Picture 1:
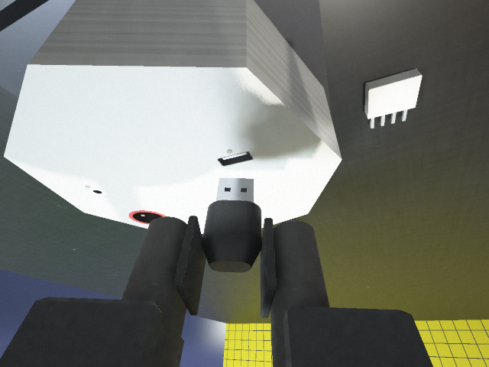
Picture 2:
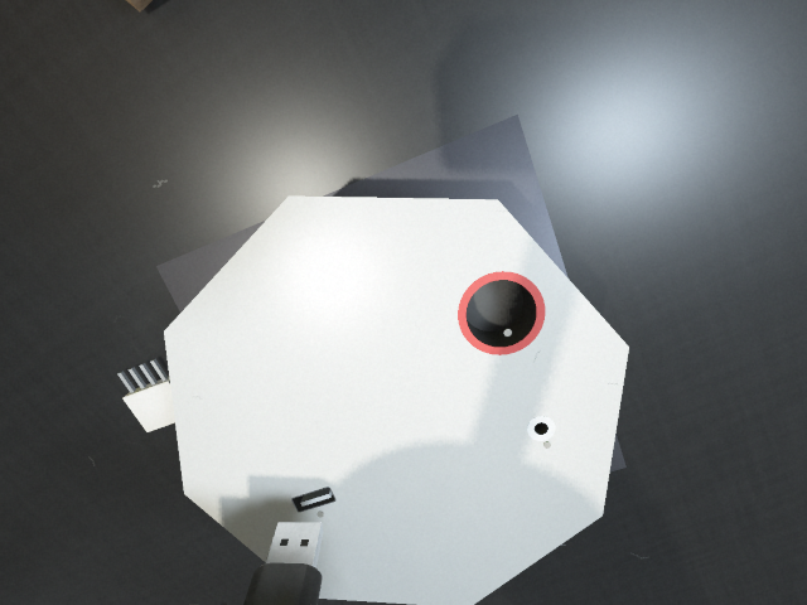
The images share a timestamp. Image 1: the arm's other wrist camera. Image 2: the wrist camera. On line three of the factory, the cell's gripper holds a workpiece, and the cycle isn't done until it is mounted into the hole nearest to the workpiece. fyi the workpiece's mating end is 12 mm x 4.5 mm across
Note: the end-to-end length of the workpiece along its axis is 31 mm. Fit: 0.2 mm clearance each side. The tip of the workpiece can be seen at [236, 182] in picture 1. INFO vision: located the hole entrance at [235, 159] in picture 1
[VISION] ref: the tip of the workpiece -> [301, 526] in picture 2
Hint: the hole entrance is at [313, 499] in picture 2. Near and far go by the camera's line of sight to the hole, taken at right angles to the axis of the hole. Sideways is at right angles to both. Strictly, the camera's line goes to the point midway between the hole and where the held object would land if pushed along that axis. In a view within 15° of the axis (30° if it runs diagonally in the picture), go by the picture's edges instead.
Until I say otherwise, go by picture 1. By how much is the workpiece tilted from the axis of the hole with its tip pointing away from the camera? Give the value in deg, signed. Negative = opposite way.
14
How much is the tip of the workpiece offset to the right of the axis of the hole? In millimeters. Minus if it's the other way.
0.7
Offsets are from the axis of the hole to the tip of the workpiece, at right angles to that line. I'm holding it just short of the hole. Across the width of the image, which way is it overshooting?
To the right.
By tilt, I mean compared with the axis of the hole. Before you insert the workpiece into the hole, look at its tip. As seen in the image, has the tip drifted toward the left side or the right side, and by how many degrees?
The right side, 2 degrees
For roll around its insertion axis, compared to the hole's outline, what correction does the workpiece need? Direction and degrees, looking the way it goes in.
Counterclockwise 22°
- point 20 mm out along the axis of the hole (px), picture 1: [234, 208]
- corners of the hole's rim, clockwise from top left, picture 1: [217, 159], [248, 151], [253, 159], [223, 166]
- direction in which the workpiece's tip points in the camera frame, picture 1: [0.03, -0.72, 0.70]
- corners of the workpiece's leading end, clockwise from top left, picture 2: [278, 521], [322, 521], [323, 532], [280, 531]
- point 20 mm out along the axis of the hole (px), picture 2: [291, 557]
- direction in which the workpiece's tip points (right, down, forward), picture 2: [0.02, -0.45, 0.89]
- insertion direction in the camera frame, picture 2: [0.05, -0.23, 0.97]
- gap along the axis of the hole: 10.1 mm
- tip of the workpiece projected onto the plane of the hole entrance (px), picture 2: [311, 500]
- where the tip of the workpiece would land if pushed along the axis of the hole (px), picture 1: [237, 158]
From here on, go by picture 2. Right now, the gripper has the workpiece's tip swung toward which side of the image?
Left
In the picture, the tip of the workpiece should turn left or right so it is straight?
right
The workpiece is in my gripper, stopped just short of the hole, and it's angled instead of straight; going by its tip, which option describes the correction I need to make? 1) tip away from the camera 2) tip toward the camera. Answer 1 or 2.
1
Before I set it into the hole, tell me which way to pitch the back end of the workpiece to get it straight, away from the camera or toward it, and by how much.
Toward the camera by 12°
